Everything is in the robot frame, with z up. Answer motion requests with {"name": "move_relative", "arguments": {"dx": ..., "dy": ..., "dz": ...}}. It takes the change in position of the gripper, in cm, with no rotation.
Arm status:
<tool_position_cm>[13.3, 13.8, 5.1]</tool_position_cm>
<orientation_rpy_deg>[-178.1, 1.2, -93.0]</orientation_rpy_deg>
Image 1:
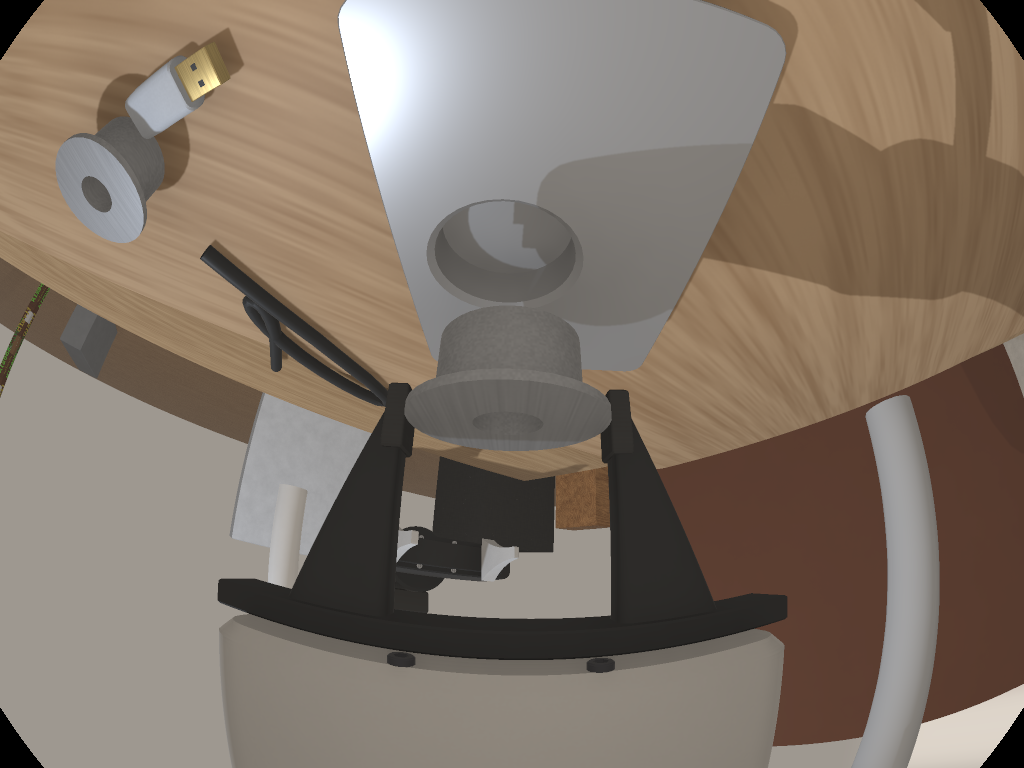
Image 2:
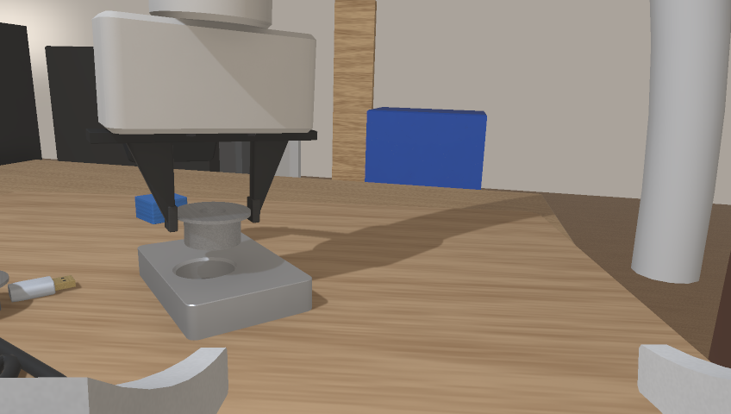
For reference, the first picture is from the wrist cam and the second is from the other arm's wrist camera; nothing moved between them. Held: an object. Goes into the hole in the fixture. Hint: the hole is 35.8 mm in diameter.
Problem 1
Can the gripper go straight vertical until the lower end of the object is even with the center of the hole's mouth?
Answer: {"name": "move_relative", "arguments": {"dx": 0.0, "dy": 0.0, "dz": -1.9}}
